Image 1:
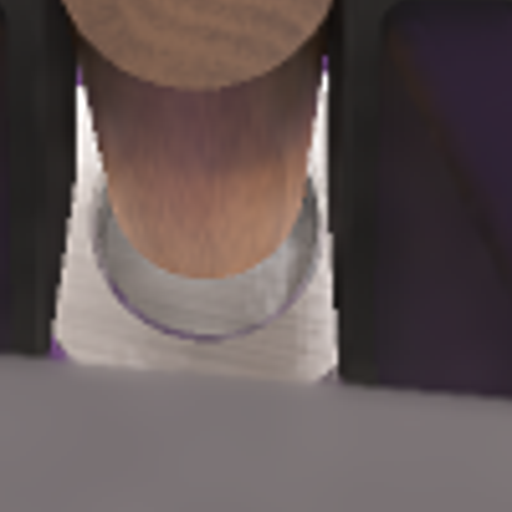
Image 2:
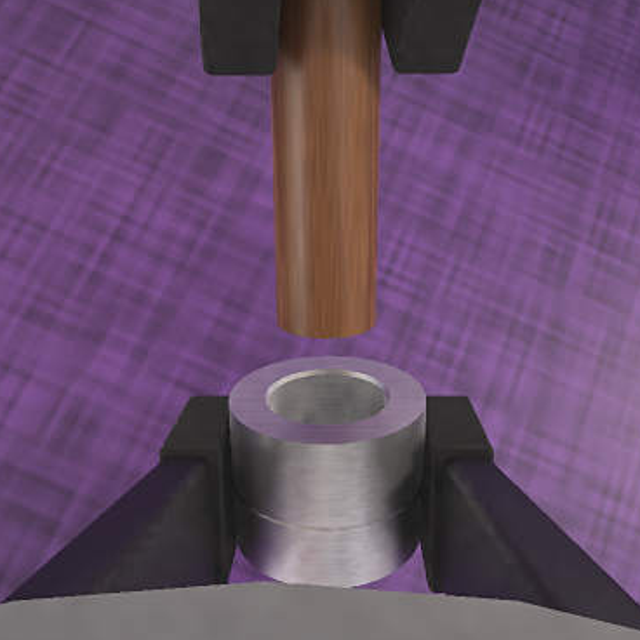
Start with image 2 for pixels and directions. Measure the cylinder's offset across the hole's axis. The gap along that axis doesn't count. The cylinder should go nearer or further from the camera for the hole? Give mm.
Nearer, 0.7 mm.
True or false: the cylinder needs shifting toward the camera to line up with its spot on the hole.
True
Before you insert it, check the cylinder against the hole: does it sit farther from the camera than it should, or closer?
Farther
